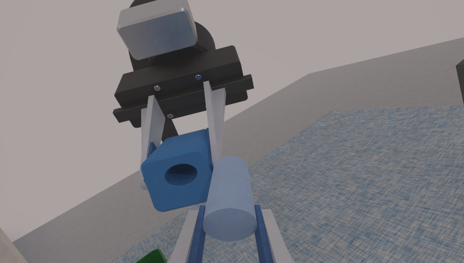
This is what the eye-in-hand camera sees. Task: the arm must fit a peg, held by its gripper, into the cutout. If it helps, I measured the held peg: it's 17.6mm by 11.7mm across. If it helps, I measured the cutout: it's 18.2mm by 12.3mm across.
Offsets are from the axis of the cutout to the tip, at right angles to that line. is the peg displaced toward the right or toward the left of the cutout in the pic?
toward the right

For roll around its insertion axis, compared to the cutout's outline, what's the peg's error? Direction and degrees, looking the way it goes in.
Clockwise 14°

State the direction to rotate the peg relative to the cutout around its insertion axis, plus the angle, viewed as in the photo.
counterclockwise, 14°

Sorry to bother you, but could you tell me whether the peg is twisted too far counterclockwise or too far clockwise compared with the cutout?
Clockwise

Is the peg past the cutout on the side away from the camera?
No
